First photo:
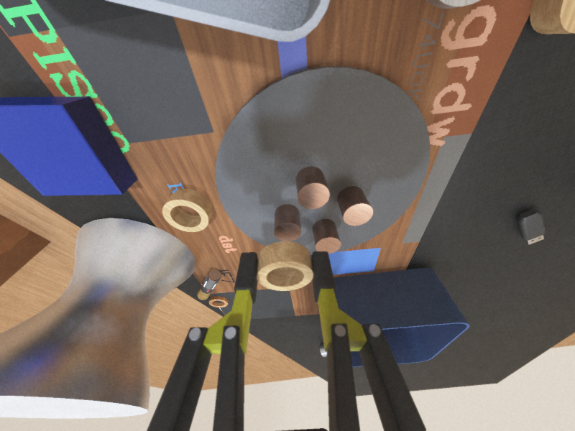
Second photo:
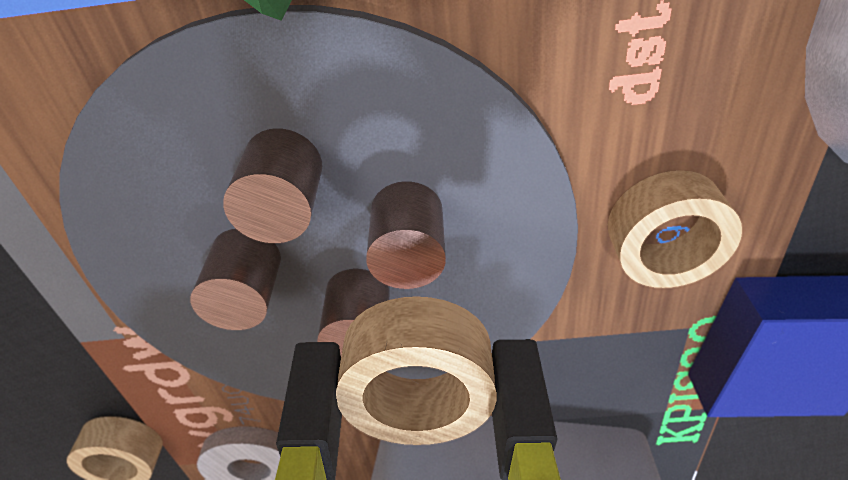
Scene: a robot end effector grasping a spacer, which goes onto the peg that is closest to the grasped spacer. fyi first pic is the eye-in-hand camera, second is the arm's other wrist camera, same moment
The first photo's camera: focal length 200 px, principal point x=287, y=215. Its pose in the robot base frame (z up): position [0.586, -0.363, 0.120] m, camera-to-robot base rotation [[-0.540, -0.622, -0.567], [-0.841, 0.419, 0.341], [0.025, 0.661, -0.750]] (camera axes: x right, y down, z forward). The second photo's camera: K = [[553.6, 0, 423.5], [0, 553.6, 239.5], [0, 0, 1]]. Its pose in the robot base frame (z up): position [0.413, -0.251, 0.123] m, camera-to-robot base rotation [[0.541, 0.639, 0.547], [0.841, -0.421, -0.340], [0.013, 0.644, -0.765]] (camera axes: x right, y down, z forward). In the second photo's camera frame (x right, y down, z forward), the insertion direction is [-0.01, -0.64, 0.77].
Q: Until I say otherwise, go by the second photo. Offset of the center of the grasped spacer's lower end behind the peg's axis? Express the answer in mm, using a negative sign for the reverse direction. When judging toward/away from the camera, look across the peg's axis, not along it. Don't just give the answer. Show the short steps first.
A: The second photo: leading end at x=417, y=348, peg at x=406, y=260
The first photo: leading end at x=284, y=257, peg at x=287, y=232
Let g be the gap along the axis, d the offset away from the second photo's camera, and s the offset to the right in the second photo
s ≈ 2.9 mm
In the second photo it looks 20.1 mm out along the axis: 0.67 g + 0.74 d - 0.01 s = 20.1
In the first photo it looks 16.2 mm out along the axis: 0.72 g - 0.69 d - 0.03 s = 16.2
Solving: g = 26.1 mm, d = 3.6 mm
=> 3.6

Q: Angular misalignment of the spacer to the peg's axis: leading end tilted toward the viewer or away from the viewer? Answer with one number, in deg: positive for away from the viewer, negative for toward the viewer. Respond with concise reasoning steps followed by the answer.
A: Leading end at x=417, y=348
10 mm back along its center line: x=416, y=384
If it were straight, that would be at x=417, y=385
The difference has a component of 0.9 px toward the viewer
At about 2.77 px/mm, that's 0.9 / 2.77 = 0.3 mm
Its back end leans asin(0.3 / 10) = 2° that way, so its leading end points away from the viewer
=> 2
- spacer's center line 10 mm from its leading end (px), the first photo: x=285, y=271
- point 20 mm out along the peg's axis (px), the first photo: x=288, y=253
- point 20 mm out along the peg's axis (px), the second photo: x=405, y=318
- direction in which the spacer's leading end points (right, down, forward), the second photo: [0.00, -0.62, 0.78]
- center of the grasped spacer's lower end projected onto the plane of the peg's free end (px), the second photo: x=416, y=270
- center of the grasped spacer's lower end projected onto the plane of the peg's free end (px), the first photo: x=283, y=229

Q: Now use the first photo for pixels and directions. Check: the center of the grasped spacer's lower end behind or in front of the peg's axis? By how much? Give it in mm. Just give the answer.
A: 3.7 mm in front

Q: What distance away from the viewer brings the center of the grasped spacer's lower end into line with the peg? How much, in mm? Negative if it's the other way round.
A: 3.7
